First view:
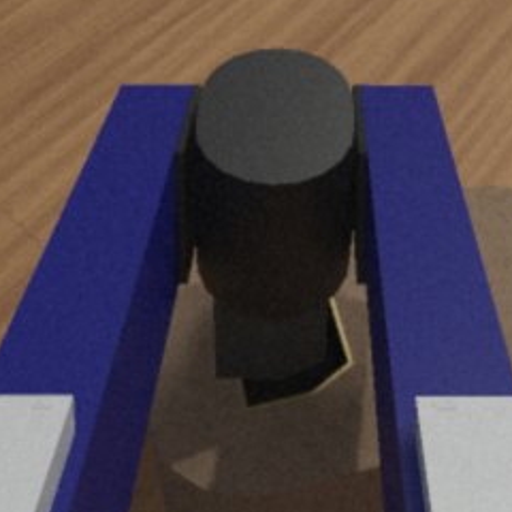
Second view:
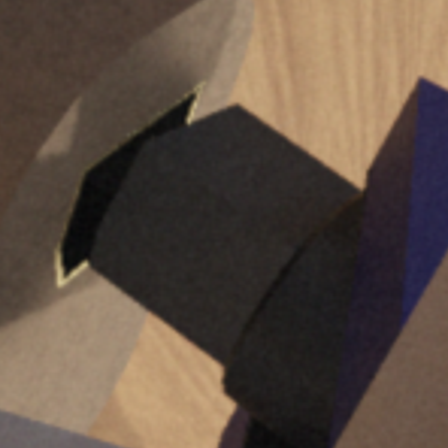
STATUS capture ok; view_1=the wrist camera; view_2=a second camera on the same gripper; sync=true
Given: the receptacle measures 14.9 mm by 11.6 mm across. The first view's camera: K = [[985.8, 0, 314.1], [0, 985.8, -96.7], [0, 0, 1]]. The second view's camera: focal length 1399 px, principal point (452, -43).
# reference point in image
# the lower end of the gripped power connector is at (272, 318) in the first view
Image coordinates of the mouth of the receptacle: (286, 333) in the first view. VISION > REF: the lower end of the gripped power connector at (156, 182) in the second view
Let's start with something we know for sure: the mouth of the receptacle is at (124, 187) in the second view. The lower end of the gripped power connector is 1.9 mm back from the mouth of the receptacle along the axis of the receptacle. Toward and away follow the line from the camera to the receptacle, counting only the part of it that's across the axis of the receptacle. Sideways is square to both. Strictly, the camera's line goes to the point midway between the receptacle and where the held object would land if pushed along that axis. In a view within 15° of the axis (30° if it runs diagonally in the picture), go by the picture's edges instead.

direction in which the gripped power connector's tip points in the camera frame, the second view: [-0.82, -0.53, 0.19]
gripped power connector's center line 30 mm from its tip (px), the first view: (275, 120)

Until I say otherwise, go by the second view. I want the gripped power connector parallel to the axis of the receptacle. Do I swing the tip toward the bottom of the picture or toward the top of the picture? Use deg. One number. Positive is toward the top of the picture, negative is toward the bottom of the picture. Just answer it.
-4

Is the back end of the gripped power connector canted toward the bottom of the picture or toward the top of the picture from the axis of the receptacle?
down

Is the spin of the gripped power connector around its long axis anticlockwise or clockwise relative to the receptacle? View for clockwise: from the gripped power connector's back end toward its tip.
clockwise

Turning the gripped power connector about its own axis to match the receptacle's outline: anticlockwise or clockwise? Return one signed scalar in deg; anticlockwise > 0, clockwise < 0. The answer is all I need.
14
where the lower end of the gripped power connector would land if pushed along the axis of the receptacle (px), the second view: (135, 169)
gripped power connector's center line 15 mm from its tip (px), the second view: (321, 301)
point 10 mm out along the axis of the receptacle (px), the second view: (237, 258)
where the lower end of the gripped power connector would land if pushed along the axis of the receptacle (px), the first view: (273, 329)
